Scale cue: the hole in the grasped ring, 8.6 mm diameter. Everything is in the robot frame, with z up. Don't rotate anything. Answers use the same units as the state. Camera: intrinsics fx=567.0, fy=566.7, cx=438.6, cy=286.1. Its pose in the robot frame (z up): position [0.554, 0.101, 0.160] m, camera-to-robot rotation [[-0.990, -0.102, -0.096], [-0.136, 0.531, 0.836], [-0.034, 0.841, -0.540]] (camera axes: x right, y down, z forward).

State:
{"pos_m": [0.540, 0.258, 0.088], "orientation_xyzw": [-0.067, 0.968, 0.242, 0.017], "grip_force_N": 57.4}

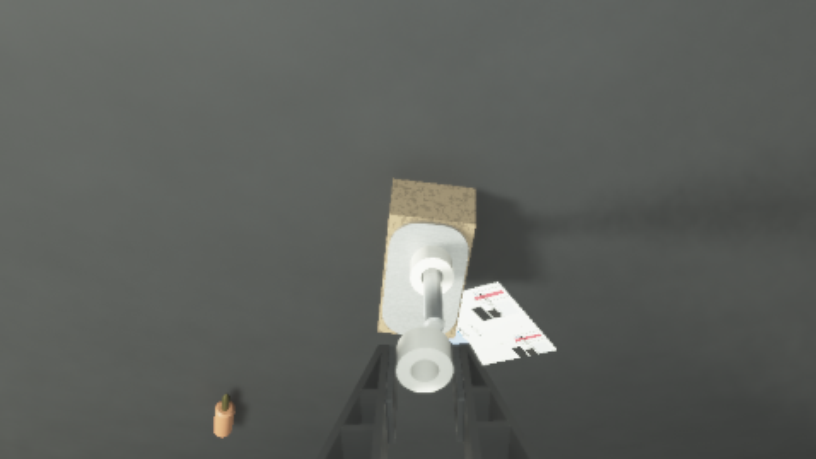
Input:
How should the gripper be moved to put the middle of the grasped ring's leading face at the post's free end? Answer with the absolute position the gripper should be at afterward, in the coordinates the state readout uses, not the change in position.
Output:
[0.536, 0.263, 0.077]
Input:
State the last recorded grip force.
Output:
57.4 N
